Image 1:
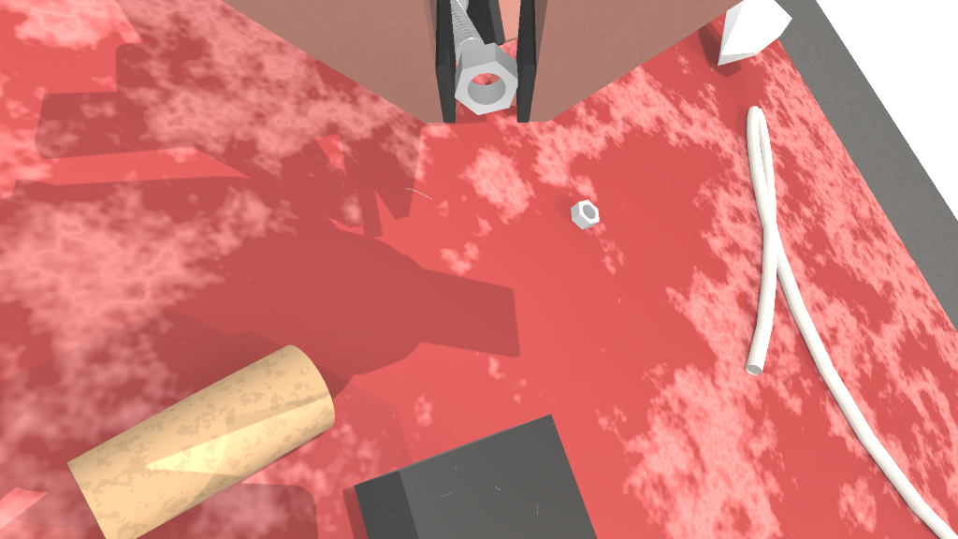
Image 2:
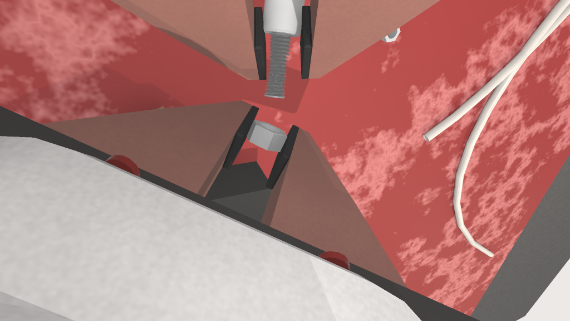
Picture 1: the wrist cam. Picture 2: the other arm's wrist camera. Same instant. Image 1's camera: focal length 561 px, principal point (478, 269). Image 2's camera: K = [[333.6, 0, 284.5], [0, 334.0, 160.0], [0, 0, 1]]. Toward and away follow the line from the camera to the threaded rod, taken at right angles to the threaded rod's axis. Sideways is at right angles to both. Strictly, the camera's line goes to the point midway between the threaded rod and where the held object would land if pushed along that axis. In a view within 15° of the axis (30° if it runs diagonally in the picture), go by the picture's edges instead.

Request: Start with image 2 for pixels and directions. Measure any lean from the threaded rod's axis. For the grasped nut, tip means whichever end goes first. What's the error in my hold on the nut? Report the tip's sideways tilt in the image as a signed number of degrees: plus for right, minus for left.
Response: 16°
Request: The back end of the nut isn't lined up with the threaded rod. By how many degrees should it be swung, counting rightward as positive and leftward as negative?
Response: +16°
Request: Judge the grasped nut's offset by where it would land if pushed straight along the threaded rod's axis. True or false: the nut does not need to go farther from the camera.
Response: False
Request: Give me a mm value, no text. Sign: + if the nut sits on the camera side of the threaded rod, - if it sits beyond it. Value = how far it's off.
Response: 2.0
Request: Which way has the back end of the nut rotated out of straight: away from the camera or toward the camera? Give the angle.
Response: Away from the camera, 2°
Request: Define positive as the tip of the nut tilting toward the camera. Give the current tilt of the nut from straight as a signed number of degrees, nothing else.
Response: 2
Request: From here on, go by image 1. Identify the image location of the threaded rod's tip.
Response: (470, 53)
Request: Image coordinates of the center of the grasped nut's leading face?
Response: (485, 69)
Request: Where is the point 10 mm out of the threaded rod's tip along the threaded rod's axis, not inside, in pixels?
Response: (489, 85)
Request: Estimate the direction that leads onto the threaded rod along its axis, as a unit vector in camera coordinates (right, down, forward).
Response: [-0.32, -0.77, 0.55]
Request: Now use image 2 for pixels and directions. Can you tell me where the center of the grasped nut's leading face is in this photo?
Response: (270, 127)
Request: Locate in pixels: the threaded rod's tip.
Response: (274, 96)
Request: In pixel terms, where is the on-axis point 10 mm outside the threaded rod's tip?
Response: (270, 132)
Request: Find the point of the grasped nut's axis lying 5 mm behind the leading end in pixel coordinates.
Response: (263, 143)
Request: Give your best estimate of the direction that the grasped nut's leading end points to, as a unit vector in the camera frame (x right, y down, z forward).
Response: [0.39, -0.88, -0.26]
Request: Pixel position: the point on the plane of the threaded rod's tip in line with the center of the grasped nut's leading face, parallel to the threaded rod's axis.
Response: (273, 97)
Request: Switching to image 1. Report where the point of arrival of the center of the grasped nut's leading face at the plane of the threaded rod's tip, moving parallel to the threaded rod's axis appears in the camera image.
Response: (469, 42)
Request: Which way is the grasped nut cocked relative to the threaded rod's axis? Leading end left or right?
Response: right
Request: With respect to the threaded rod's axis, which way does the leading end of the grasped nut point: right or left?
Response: right
